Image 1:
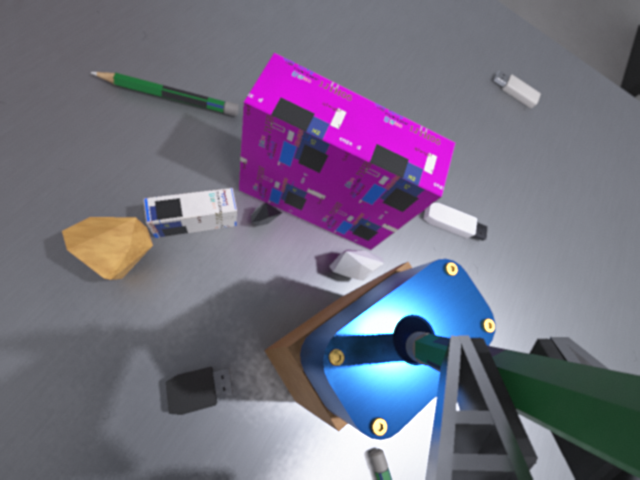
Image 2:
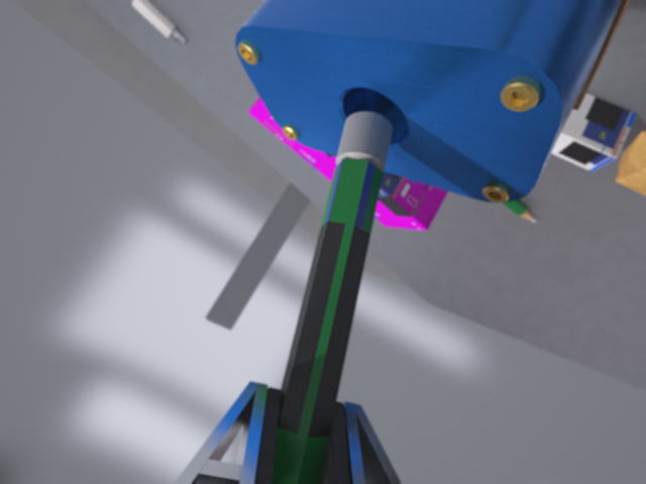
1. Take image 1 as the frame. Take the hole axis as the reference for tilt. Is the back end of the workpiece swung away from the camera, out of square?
No

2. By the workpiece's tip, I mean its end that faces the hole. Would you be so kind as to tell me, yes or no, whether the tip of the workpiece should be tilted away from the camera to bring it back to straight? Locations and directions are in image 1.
No

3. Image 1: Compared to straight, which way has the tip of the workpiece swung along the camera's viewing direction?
Away from the camera

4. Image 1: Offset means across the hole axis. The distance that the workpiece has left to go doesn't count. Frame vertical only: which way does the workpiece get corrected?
Toward the top

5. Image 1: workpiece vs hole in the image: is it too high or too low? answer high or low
low

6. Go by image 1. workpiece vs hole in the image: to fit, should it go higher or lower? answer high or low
high

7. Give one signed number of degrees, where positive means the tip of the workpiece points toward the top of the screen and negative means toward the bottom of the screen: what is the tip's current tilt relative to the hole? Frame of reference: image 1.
3.8

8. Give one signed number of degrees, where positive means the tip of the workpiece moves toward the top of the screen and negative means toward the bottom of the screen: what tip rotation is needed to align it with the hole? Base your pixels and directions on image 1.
-3.8
